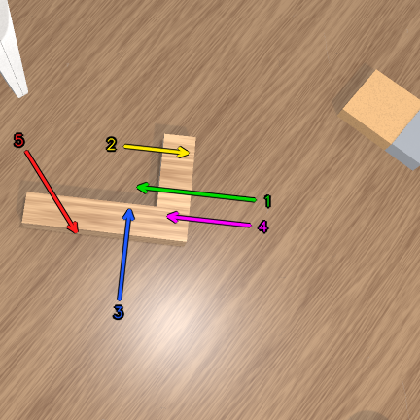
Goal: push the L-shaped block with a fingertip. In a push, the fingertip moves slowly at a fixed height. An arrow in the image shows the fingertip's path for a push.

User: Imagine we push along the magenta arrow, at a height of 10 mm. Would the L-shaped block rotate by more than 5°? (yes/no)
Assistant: no
